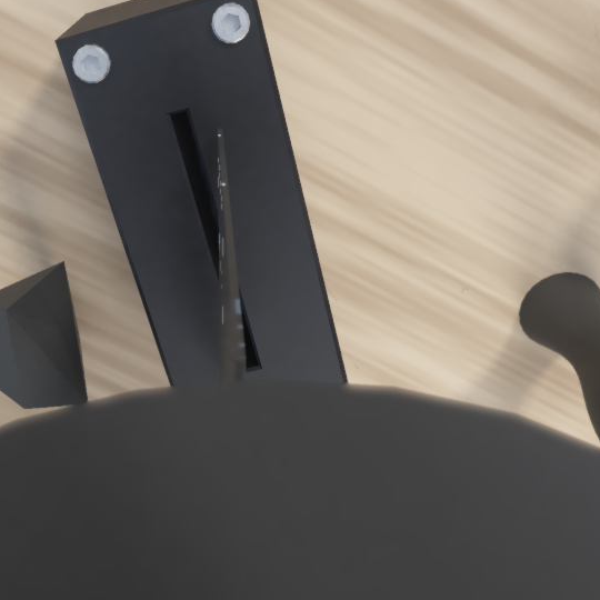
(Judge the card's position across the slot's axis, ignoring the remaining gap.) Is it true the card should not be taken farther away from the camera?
Yes
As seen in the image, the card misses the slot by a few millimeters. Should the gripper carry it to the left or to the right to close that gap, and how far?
To the left, 0.6 mm
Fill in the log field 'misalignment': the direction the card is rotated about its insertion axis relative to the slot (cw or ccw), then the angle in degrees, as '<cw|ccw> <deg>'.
cw 14.4
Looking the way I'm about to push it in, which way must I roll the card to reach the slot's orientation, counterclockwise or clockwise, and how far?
Counterclockwise, 14.4°.
